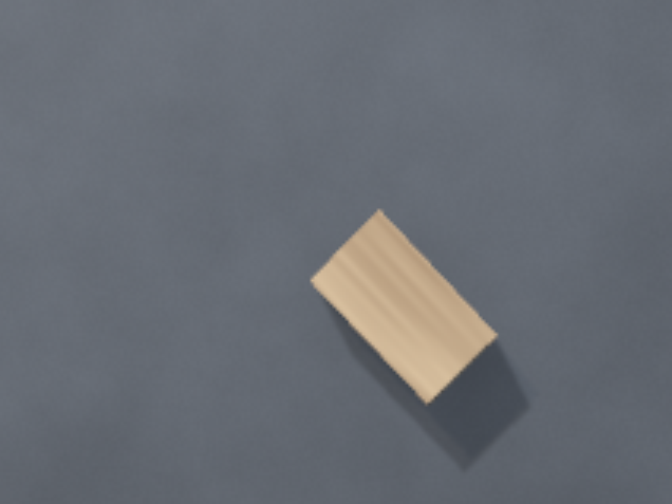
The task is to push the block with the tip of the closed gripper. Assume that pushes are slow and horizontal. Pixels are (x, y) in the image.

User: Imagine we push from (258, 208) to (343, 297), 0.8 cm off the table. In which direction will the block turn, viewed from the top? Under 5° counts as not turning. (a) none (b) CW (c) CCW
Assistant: c
